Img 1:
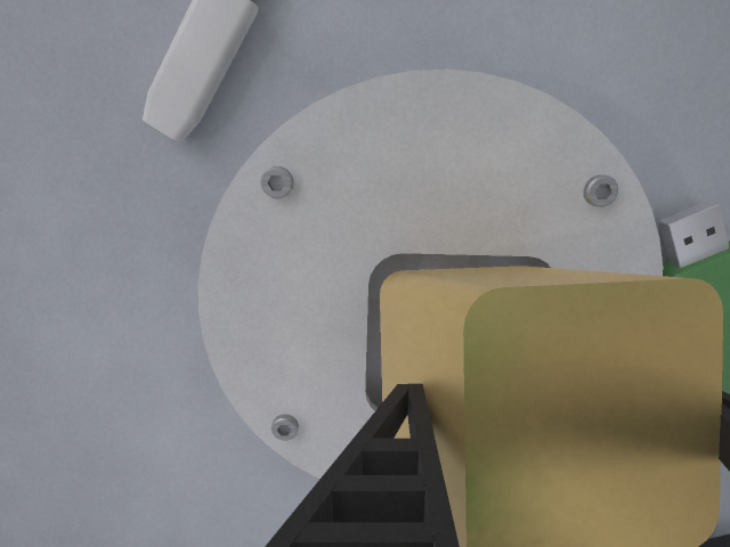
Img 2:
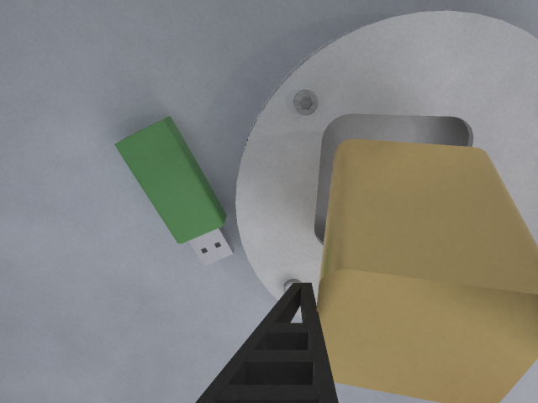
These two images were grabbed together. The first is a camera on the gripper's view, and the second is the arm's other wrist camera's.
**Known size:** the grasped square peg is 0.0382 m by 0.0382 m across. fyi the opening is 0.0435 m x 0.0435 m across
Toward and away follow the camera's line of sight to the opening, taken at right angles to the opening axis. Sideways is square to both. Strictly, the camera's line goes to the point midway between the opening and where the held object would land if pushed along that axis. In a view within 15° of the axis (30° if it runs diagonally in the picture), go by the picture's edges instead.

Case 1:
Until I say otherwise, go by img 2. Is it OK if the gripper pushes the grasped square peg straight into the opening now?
Not yet. Swing the grasped square peg's rear end 11° right and 15° toward the top of the picture, pivoting on its leading end. Then slide it straight in.
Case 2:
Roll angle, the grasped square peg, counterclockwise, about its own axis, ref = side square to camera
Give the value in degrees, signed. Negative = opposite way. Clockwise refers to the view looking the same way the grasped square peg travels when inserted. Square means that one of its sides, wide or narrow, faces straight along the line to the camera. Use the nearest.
-16
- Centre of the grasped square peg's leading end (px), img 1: [465, 353]
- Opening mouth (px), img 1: [457, 342]
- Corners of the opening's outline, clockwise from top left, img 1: [369, 252], [562, 257], [535, 421], [364, 417]
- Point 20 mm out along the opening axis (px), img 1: [476, 387]
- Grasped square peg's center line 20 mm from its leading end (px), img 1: [509, 377]
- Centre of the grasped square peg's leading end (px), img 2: [398, 202]
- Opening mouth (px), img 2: [389, 188]
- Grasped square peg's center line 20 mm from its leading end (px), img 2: [404, 253]
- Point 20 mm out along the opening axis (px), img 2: [414, 216]
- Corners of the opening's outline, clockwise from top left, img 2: [324, 113], [479, 117], [445, 252], [312, 248]
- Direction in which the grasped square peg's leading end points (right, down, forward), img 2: [0.20, -0.61, 0.77]
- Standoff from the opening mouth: 0.008 m
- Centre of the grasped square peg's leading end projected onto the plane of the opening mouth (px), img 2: [389, 192]
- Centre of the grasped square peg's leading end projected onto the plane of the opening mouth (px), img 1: [458, 337]
